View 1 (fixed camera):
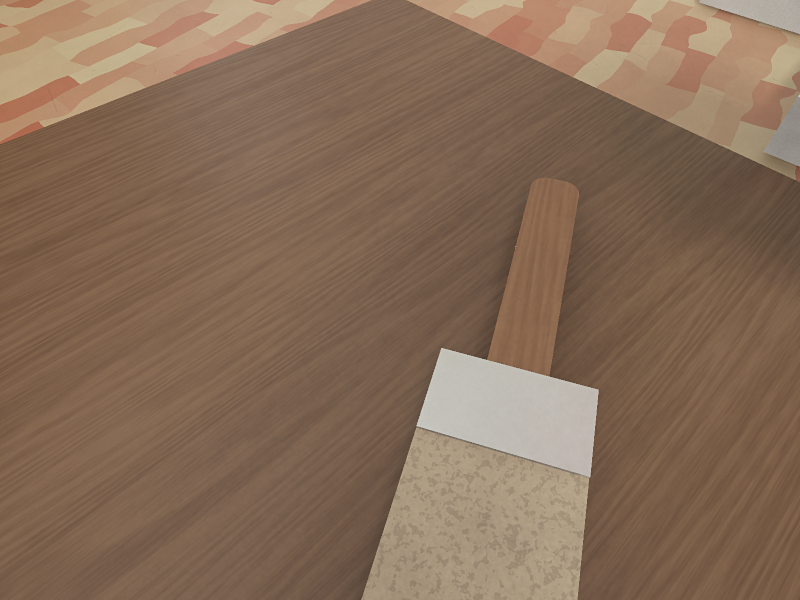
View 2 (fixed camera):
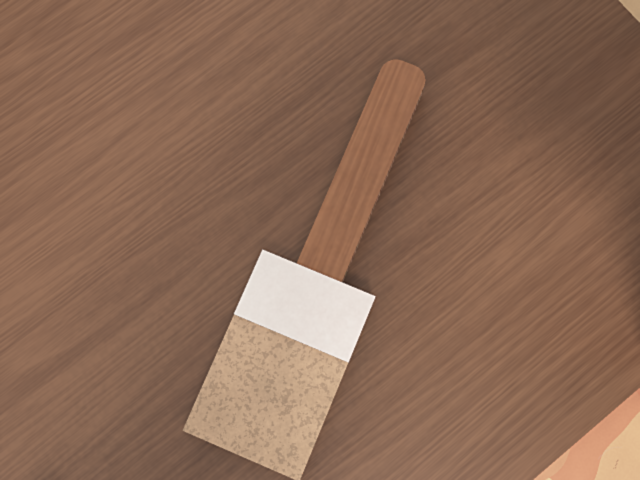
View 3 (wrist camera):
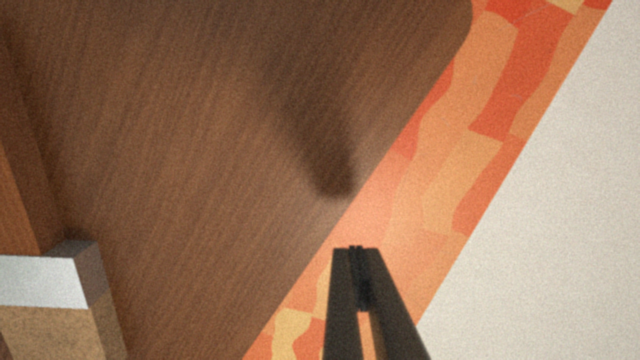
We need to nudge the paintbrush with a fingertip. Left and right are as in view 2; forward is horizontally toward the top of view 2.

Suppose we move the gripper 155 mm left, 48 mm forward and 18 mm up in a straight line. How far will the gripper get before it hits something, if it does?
All the way
